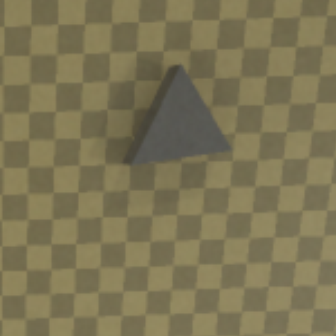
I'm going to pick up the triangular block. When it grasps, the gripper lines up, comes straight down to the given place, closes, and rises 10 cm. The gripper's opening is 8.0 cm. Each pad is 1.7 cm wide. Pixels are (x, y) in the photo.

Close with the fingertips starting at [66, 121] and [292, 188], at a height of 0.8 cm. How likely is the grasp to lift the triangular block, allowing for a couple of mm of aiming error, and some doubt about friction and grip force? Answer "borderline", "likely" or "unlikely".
likely
